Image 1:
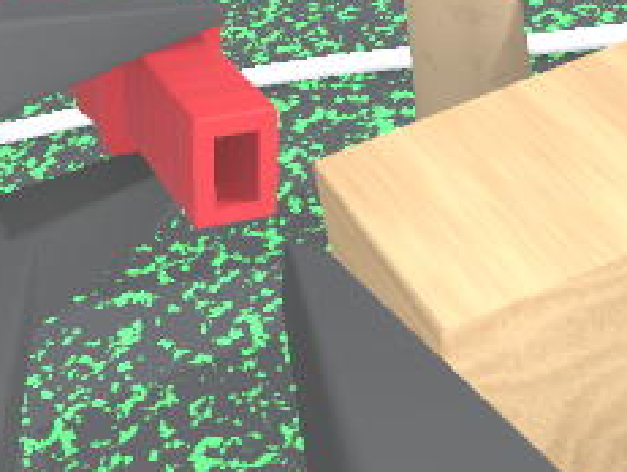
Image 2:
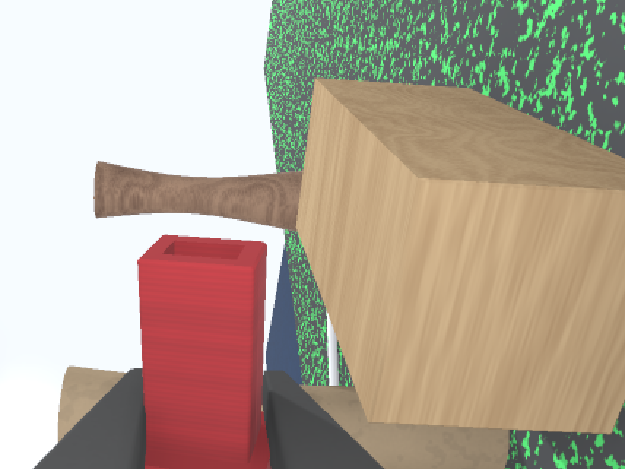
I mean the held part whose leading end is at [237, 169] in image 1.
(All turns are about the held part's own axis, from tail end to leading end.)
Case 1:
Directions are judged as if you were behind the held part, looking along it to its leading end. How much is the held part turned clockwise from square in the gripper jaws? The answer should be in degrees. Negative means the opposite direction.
-14
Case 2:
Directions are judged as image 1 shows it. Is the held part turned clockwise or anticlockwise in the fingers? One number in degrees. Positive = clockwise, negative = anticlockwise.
+14
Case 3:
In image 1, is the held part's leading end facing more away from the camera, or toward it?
Toward
